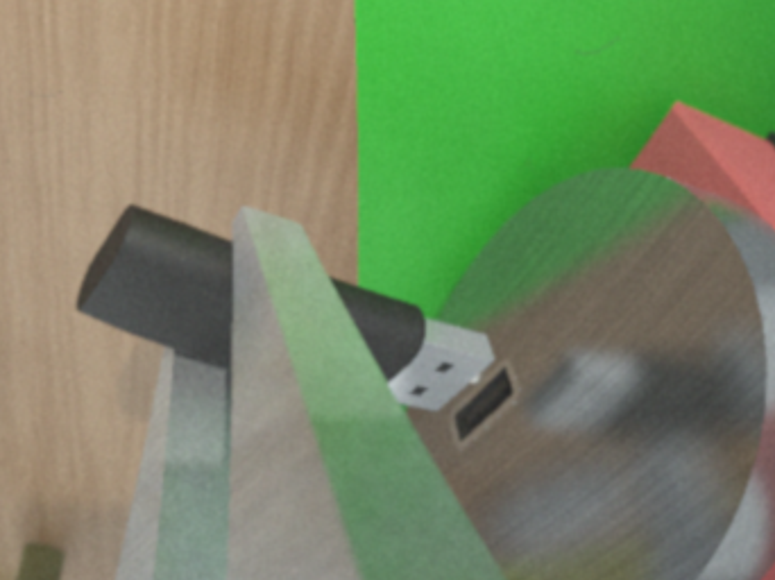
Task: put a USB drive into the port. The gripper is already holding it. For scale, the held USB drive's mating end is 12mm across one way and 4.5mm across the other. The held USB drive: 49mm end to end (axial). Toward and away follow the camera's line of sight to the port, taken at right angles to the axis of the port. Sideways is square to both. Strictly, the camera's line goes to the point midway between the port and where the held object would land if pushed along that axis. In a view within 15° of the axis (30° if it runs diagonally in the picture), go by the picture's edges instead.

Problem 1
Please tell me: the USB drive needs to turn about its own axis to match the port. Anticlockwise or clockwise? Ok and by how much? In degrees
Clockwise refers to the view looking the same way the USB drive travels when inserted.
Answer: 0.0°

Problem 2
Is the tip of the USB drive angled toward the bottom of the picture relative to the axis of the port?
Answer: Yes

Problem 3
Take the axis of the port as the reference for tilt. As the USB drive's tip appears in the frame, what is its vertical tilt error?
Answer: Tip tilted down

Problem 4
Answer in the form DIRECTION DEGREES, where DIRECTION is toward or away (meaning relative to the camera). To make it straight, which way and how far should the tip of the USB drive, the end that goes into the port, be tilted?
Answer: toward 3.9

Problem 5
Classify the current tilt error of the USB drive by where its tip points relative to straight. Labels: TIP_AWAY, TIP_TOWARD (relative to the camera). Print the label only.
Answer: TIP_AWAY

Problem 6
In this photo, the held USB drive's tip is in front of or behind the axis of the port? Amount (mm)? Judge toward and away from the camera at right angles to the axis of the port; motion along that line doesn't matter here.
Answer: 4.1 mm in front

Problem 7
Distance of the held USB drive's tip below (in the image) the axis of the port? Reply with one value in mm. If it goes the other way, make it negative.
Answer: -3.8

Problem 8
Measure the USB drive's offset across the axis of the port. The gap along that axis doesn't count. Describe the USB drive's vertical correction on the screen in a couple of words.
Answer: Move it down
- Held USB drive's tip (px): (461, 374)
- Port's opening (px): (483, 405)
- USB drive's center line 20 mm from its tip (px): (334, 340)
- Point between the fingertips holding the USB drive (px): (231, 268)
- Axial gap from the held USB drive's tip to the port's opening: 7.8 mm
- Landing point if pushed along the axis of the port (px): (507, 382)
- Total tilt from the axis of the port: 4.3°
